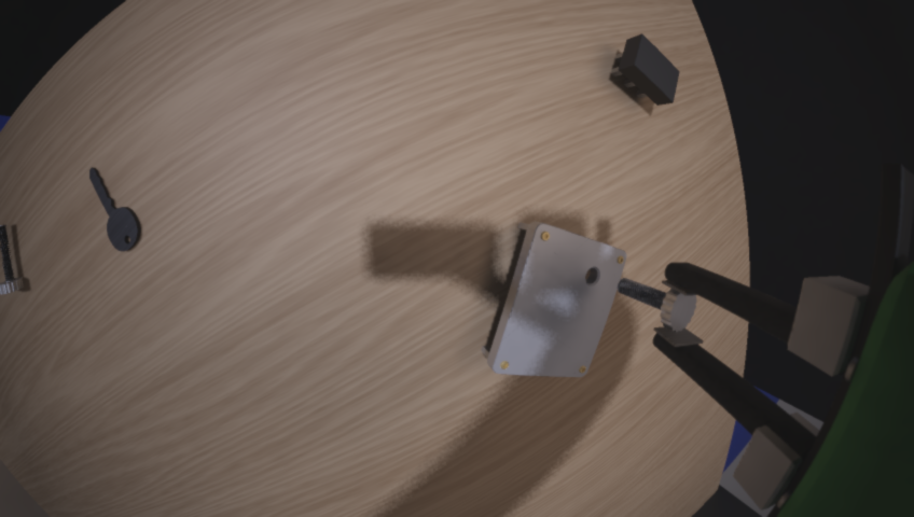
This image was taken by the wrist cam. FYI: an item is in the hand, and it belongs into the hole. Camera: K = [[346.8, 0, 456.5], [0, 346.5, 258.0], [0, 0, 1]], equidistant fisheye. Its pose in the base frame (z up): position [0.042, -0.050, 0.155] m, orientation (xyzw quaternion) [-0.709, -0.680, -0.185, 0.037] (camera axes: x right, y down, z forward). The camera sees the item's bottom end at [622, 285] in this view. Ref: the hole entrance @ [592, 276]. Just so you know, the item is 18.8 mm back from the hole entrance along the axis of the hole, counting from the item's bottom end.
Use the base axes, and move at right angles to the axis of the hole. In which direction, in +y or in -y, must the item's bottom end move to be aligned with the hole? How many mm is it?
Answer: -y, 3.4 mm

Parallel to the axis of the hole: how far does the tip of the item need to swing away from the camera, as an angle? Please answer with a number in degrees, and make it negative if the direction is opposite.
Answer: 0

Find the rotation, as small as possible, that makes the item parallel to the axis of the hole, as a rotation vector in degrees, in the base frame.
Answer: [0, 0, 0]

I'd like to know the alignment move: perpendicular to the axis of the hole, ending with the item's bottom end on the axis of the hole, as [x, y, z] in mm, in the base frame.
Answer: [-0.1, -3.4, 0.0]

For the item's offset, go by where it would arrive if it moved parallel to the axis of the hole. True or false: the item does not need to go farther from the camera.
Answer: True

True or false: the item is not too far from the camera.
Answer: False

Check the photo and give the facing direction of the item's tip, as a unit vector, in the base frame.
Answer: [0.00, 0.00, -1.00]
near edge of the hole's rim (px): [587, 274]
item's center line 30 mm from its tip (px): [670, 304]
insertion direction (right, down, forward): [-0.31, -0.20, 0.93]
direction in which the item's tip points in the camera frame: [-0.31, -0.20, 0.93]
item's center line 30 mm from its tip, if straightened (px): [670, 304]
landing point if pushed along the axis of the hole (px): [597, 276]
